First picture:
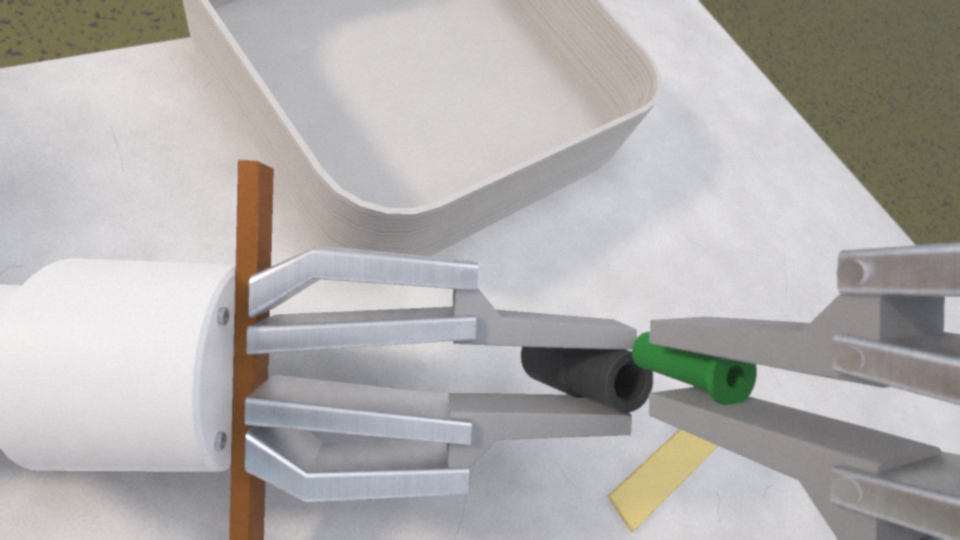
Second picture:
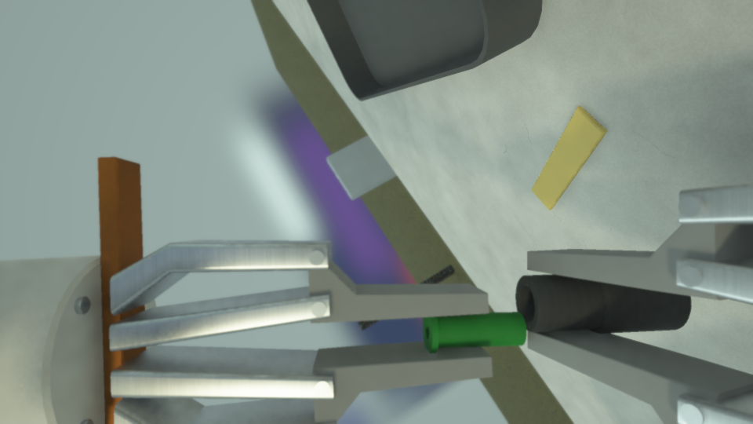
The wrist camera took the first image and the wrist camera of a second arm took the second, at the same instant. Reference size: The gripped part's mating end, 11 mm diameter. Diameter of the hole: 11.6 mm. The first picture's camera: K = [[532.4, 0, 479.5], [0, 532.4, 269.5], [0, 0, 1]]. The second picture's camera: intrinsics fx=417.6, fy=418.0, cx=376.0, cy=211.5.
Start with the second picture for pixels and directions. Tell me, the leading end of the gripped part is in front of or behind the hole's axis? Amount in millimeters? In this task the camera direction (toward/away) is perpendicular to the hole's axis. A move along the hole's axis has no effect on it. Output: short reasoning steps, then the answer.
The second picture: tip at (519, 328), hole at (526, 303)
The first picture: tip at (646, 349), hole at (631, 382)
Let g be the gap along the axis, d the offset away from the second picture's camera, and s the offset downward in the second picture
s ≈ 8.0 mm
In the second picture it looks 3.1 mm out along the axis: 0.92 g + 0.39 d - 0.01 s = 3.1
In the first picture it looks -10.7 mm across the axis (down is positive): -0.55 d - 0.84 s = -10.7
Solving: g = 0.4 mm, d = 7.2 mm
Final answer: behind, 7.2 mm
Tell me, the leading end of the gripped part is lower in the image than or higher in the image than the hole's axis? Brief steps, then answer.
Tip at (519, 328), hole at (526, 303)
Gap along the axis ≈ 0.4 mm
Pushed straight in, it lands at (520, 328)
Its miss has a component of 24.9 px toward the bottom of the picture
Scale that way ≈ 3.14 px/mm
Offset = 24.9 / 3.14 = 7.9 mm
Final answer: lower
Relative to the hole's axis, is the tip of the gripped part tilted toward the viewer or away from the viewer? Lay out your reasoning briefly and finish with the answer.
Tip at (519, 328)
30 mm back along its center line: (431, 330)
If it were straight, that would be at (431, 332)
The difference has a component of 0.6 px toward the viewer
At about 0.56 px/mm, that's 0.6 / 0.56 = 1.1 mm
Its back end leans asin(1.1 / 30) = 2° that way, so its tip points away from the viewer
Final answer: away
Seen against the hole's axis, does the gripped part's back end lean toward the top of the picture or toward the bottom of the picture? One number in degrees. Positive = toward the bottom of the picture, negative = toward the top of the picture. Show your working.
Tip at (519, 328)
30 mm back along its center line: (431, 330)
If it were straight, that would be at (431, 332)
The difference has a component of 2.5 px toward the top of the picture
At about 3.15 px/mm, that's 2.5 / 3.15 = 0.8 mm
Its back end leans asin(0.8 / 30) = 2° that way, so its tip points toward the bottom of the picture
Final answer: -2
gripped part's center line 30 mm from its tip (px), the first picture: (730, 375)
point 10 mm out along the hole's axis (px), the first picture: (655, 390)
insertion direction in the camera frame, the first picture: [-0.42, -0.04, 0.91]
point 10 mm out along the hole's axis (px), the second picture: (496, 304)
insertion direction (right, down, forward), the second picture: [1.00, -0.03, 0.07]
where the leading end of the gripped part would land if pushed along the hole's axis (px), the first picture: (646, 349)
